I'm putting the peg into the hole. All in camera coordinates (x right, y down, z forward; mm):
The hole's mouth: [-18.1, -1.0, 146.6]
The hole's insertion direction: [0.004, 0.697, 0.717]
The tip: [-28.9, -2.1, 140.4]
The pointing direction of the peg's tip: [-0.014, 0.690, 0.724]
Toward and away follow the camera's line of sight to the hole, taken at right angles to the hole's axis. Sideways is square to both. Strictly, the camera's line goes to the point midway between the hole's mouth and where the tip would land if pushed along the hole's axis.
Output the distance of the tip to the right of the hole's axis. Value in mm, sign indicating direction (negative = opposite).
-11.3

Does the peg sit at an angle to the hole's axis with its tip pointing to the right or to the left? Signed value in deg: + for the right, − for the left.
-1

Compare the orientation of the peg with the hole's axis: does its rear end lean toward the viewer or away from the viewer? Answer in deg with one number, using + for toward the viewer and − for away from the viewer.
1

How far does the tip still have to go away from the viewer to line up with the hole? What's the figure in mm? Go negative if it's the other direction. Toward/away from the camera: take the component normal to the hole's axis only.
0.9
